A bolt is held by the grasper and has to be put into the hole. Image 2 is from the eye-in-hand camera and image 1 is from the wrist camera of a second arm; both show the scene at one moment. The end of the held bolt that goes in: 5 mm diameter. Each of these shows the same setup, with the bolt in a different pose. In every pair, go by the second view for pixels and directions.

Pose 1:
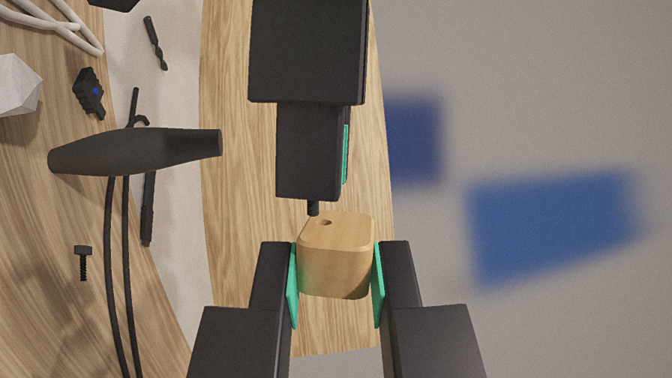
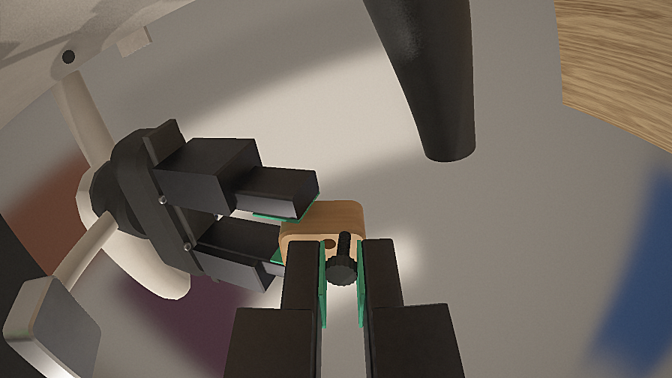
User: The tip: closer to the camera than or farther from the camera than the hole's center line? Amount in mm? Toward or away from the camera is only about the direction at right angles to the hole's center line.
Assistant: Closer, 5 mm
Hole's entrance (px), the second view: (328, 244)

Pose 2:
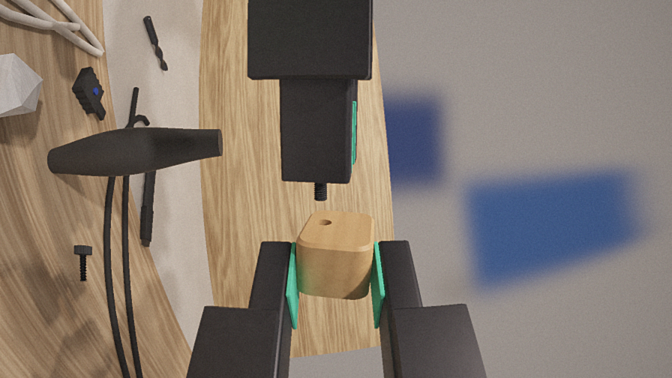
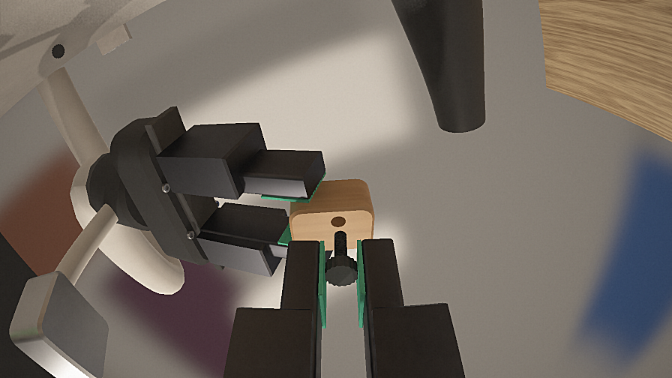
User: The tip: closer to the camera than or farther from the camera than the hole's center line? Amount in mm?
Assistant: Closer, 1 mm
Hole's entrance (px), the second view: (338, 221)

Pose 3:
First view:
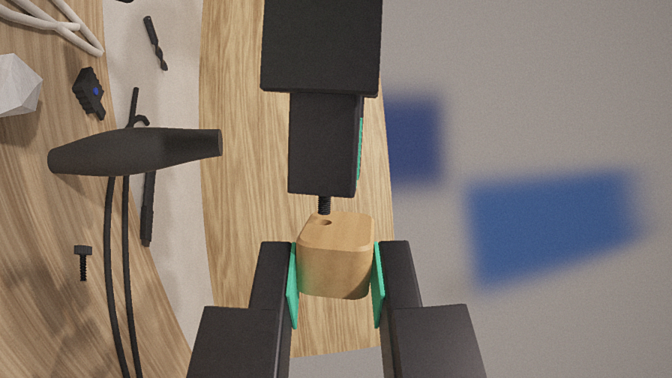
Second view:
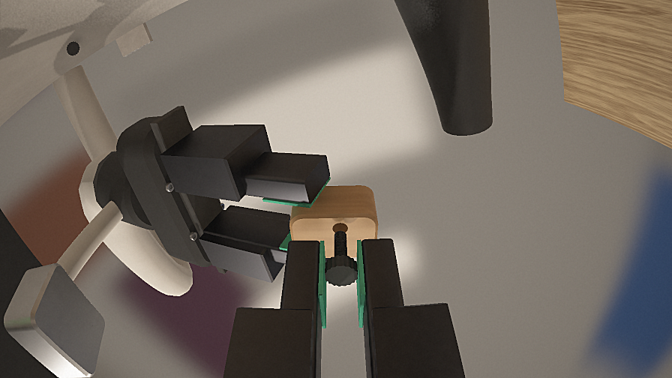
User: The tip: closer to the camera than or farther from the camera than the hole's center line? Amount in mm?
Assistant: 0 mm
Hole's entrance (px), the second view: (340, 228)

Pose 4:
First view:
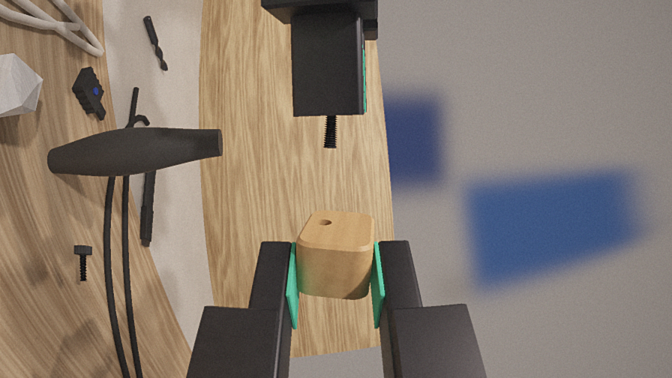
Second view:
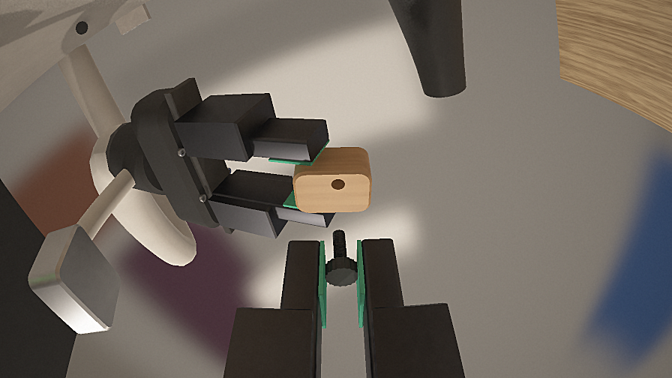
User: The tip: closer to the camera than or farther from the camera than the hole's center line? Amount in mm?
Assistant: Farther, 1 mm
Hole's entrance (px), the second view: (338, 184)
